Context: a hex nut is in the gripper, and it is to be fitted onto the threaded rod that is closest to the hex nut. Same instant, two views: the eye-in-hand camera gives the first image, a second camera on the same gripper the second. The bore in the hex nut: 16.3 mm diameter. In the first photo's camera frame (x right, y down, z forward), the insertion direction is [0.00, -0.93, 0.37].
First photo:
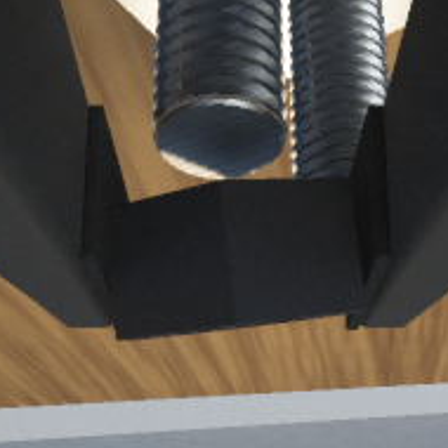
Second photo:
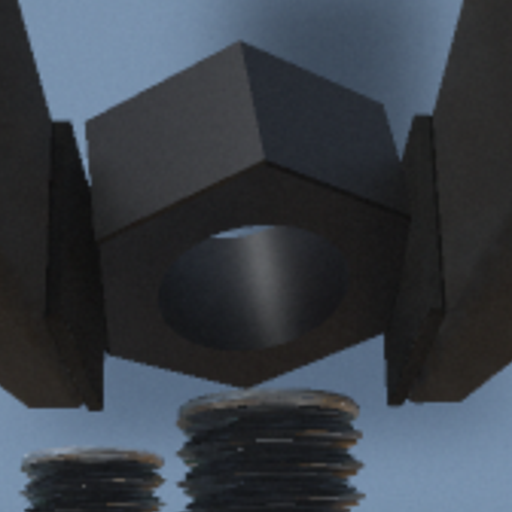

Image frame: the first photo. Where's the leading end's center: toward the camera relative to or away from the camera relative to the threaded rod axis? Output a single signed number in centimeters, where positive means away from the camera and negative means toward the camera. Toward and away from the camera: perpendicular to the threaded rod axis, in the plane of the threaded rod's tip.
-0.21

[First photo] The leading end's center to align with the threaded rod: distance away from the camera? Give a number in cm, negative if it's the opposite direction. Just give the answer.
0.21

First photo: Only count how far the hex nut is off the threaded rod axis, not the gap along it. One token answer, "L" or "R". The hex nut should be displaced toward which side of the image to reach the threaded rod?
L

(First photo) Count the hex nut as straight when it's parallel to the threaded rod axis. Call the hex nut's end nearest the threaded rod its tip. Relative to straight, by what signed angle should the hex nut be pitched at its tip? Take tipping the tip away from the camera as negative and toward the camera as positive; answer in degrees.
-22°

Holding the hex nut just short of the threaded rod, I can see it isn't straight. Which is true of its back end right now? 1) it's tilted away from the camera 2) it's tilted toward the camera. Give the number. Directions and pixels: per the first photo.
1

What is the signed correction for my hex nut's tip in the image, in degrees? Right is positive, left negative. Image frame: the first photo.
7°

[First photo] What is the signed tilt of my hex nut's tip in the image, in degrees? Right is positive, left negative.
-7°

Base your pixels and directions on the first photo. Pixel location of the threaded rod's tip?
(219, 143)

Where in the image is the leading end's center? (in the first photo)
(228, 203)

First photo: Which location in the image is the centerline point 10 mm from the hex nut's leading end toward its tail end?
(239, 293)

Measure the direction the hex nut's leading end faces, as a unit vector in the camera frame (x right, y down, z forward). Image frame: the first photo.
[-0.12, -0.99, -0.01]

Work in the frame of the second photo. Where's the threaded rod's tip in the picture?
(268, 405)

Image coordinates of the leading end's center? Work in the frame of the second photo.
(254, 292)

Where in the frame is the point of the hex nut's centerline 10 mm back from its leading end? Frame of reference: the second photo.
(238, 205)

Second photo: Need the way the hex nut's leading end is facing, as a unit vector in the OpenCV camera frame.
[0.14, 0.84, -0.53]

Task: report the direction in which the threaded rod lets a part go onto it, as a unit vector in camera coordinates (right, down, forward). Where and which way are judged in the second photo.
[0.02, 0.99, -0.17]

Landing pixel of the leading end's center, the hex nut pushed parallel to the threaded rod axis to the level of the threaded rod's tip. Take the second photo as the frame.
(256, 401)

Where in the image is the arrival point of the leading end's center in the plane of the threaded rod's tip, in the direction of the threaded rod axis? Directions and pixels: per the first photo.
(228, 133)

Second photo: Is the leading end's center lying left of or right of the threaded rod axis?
Left

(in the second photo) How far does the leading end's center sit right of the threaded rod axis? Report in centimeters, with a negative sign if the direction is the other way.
-0.10

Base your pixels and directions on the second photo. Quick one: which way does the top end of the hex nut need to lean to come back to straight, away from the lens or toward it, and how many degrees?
Toward the lens, 22°

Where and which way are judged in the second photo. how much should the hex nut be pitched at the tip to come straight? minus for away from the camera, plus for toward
-22°

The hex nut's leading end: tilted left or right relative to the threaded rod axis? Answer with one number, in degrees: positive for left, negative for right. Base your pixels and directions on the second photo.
-7

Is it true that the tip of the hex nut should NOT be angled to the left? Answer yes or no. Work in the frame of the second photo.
no
